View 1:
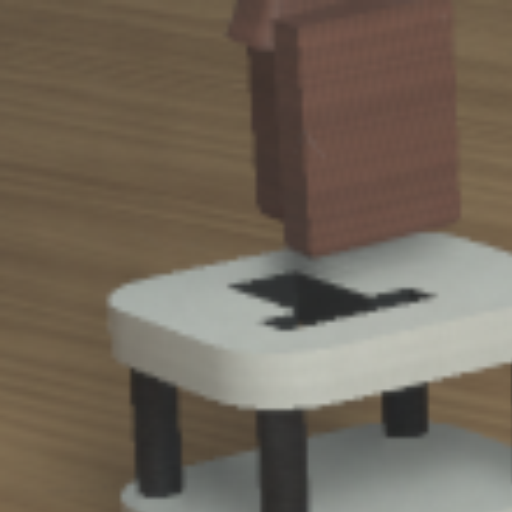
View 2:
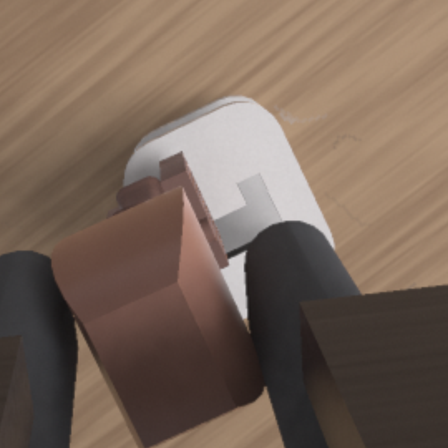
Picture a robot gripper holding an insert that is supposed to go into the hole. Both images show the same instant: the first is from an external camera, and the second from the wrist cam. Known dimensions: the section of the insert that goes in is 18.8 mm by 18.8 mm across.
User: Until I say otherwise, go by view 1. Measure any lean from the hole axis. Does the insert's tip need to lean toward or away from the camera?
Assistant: It needs to lean toward the camera.
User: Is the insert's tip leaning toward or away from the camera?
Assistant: It's leaning away from the camera.
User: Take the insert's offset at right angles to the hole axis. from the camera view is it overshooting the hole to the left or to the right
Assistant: to the right
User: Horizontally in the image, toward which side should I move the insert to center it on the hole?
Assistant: The left.
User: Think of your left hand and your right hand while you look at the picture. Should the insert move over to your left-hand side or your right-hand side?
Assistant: It should move over to the left-hand side.
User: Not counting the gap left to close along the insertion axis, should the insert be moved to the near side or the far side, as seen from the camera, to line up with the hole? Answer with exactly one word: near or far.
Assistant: near
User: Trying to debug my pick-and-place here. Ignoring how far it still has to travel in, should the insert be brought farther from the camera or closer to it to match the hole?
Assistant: Closer
